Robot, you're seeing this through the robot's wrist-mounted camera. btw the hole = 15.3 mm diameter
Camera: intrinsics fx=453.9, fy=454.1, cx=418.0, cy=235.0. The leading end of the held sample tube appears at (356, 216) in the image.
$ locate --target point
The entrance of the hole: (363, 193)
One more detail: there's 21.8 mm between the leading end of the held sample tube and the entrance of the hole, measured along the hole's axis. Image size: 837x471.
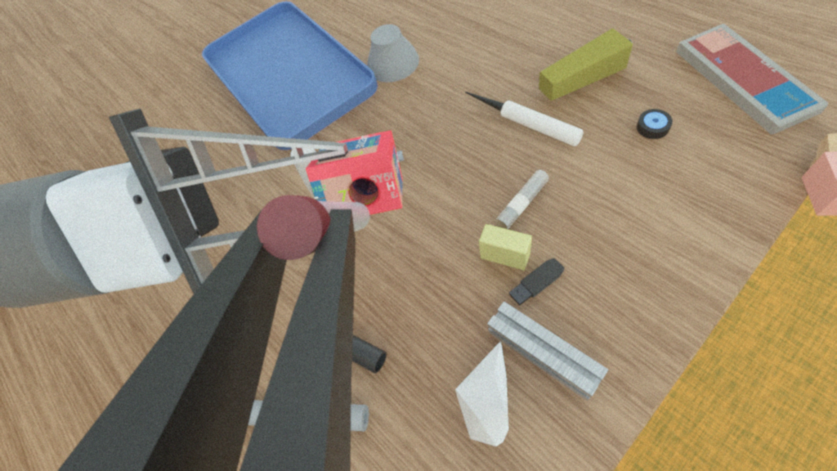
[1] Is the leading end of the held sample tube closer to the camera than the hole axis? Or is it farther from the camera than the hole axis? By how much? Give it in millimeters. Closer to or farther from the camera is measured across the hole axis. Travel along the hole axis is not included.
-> Farther, 4.1 mm
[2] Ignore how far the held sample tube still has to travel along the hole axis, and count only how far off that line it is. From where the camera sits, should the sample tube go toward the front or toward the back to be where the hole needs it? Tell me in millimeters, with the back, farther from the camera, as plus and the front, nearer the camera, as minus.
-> -4.1 mm
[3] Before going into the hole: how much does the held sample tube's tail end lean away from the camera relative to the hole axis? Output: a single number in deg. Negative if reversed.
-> -19
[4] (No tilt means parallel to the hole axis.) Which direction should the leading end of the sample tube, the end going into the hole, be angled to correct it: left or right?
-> left
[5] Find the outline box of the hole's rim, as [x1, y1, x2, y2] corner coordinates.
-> [348, 178, 378, 207]
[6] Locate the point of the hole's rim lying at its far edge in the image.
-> (359, 206)
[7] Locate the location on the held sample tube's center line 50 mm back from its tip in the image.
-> (334, 219)
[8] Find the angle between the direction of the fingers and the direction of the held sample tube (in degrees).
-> 36 degrees
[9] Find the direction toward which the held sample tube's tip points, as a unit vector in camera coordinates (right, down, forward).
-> [0.01, -0.07, 1.00]
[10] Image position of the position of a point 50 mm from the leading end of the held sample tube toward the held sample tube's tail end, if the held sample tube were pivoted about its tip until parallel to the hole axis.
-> (342, 267)
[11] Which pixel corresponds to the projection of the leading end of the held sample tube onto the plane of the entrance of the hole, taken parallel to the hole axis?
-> (360, 200)
